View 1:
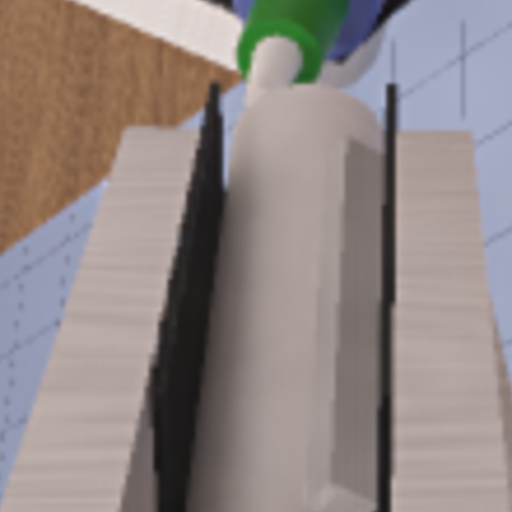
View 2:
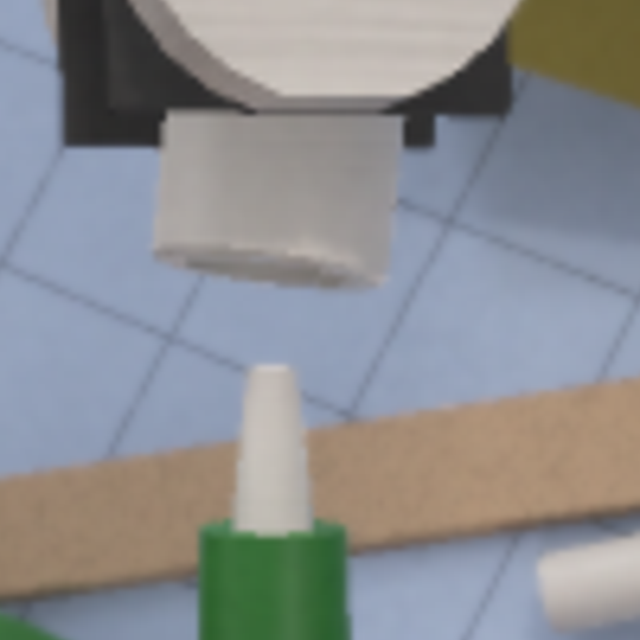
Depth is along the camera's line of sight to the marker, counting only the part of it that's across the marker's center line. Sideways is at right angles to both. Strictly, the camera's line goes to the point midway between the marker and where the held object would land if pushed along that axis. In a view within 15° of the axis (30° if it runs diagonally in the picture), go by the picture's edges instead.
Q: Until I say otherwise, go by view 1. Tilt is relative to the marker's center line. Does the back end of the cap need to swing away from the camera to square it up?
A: No
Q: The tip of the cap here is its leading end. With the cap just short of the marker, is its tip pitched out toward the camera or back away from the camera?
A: Out toward the camera
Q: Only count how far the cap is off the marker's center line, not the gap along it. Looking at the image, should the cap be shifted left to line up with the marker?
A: Yes
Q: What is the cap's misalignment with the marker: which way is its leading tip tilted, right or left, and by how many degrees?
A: Left, 10 degrees
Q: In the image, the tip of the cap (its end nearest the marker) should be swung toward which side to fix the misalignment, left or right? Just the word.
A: right
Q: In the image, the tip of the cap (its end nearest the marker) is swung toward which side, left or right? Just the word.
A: left
